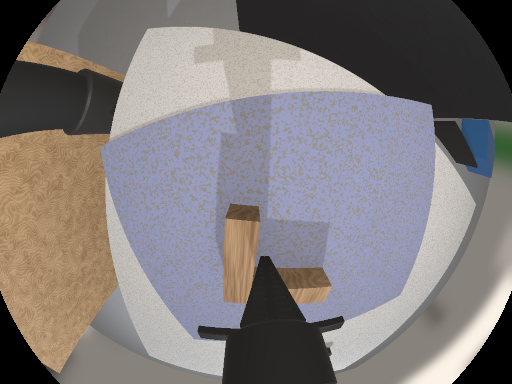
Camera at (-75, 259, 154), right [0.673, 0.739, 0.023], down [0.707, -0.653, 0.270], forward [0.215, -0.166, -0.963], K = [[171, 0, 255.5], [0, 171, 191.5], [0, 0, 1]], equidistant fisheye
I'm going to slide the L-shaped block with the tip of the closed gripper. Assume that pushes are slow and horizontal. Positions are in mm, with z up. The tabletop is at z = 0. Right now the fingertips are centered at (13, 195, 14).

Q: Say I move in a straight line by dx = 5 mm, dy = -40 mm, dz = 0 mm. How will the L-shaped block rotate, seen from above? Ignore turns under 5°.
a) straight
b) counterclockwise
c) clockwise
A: b

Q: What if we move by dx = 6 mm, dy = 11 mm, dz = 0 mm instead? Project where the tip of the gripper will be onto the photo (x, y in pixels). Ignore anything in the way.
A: (277, 254)

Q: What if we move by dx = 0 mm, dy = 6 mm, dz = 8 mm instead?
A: (269, 259)

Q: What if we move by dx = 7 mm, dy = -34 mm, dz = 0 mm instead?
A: (245, 277)
